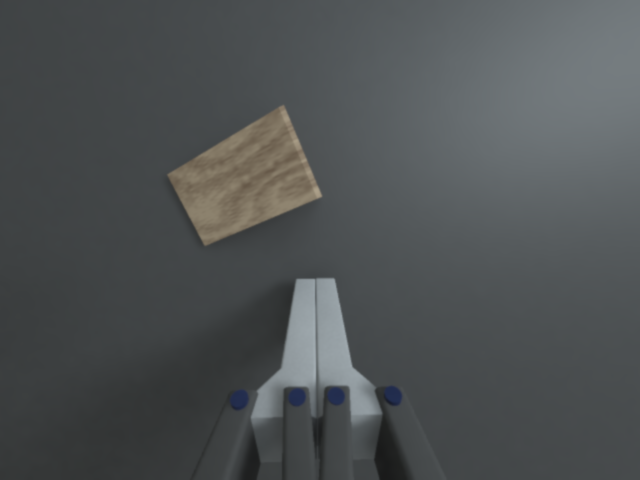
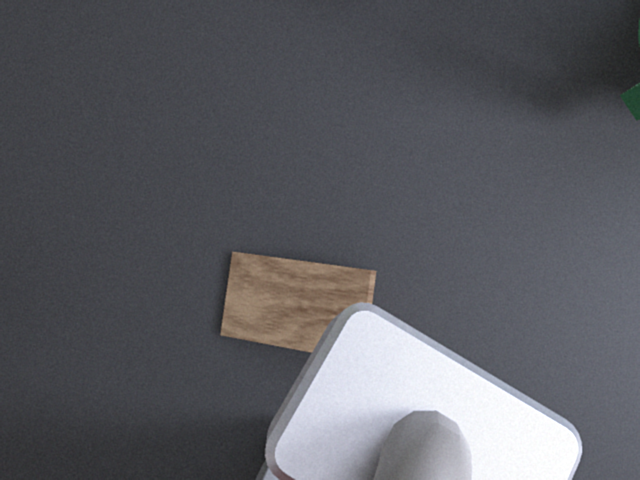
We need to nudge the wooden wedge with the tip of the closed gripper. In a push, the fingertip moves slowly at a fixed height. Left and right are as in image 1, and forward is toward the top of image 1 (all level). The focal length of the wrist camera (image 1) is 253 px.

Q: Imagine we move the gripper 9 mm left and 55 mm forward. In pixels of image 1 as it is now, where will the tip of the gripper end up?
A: (293, 181)

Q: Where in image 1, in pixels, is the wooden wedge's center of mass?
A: (258, 178)

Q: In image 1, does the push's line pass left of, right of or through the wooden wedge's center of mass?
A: Right of it

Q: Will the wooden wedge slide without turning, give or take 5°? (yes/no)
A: no

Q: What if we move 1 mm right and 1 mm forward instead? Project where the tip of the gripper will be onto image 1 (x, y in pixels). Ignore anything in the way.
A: (317, 296)
